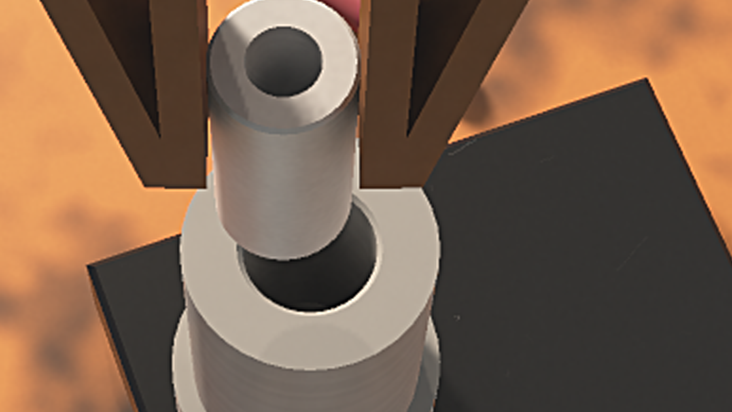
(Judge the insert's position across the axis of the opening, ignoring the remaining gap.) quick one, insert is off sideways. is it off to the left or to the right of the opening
to the left
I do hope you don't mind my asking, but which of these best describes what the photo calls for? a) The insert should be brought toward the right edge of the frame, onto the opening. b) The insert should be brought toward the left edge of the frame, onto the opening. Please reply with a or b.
a
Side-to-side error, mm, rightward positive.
-2 mm
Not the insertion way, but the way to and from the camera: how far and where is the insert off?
1 mm too close to the camera
